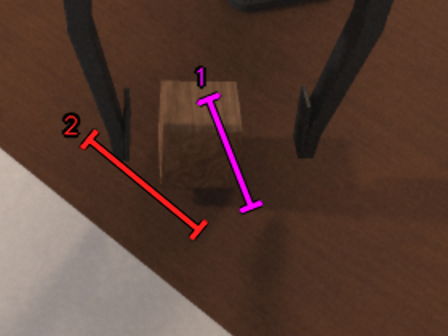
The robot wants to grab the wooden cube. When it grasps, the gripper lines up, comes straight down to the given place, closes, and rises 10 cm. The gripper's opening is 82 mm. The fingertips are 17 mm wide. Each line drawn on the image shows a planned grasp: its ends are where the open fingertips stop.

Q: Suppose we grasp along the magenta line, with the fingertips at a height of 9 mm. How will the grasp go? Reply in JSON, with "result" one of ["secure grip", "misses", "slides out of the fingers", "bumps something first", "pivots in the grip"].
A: {"result": "secure grip"}
